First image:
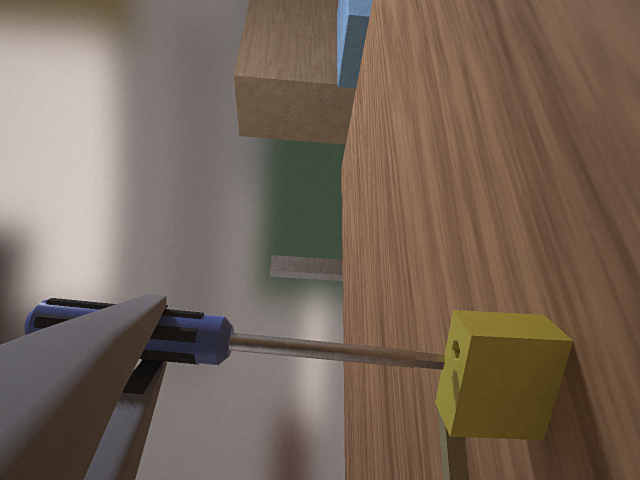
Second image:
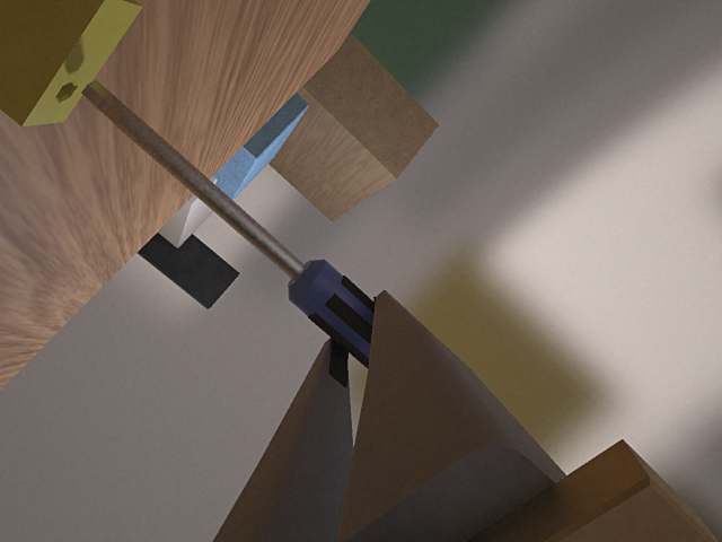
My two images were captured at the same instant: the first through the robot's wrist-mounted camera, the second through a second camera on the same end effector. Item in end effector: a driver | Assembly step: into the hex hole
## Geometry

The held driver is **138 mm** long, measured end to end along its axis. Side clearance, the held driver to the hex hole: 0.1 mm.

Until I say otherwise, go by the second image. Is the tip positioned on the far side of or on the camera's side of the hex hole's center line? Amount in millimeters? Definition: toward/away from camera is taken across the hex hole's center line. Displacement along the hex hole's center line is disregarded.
1.7 mm to the camera's side

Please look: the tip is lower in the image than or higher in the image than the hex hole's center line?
Higher

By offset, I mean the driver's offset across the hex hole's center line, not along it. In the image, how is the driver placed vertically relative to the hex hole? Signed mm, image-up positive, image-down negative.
+4.5 mm

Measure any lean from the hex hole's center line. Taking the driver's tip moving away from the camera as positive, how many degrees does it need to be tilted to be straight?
3°

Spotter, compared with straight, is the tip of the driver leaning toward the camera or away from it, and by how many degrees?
Toward the camera, 3°

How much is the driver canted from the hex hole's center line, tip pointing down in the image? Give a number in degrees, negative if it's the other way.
0

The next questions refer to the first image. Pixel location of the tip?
(442, 361)

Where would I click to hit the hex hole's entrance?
(455, 350)

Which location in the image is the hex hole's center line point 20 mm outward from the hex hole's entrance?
(397, 347)

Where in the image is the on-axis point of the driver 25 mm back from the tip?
(370, 354)

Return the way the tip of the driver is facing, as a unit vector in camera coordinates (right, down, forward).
[0.99, 0.10, 0.03]

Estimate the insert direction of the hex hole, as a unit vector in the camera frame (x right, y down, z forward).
[1.00, 0.06, 0.06]

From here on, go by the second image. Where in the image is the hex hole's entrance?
(66, 91)

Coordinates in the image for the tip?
(89, 87)

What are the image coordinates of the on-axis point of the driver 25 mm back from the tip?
(168, 157)

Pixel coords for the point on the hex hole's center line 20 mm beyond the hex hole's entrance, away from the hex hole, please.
(131, 147)

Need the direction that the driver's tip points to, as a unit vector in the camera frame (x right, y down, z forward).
[-0.71, -0.65, -0.27]

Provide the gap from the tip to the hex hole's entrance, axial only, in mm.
3.7

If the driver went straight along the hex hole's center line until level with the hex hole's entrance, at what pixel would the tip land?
(76, 77)

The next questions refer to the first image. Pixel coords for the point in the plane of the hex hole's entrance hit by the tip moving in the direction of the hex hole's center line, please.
(453, 362)

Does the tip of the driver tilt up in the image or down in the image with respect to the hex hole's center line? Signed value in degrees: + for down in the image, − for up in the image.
3
